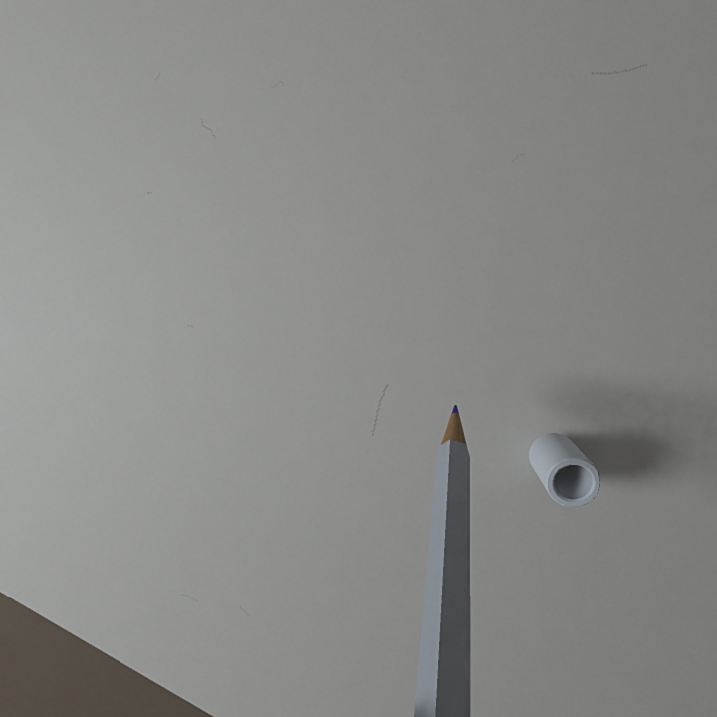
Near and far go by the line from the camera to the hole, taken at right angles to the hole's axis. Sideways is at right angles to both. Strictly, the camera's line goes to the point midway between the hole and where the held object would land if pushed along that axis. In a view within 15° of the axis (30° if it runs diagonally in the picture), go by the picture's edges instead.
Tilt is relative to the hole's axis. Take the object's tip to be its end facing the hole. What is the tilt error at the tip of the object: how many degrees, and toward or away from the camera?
15° toward the camera

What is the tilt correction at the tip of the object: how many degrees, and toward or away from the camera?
15° away from the camera

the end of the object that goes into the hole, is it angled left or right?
right

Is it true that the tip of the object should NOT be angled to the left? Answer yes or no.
no

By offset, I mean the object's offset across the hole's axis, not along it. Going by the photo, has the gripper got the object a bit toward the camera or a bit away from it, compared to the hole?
A bit toward the camera, 40.2 mm.

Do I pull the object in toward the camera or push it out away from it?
Push it out away from the camera, 40.2 mm.

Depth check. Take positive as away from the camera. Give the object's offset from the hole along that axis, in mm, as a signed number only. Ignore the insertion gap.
-40.2

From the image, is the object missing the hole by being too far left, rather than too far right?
Yes

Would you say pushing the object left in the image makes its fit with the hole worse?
Yes
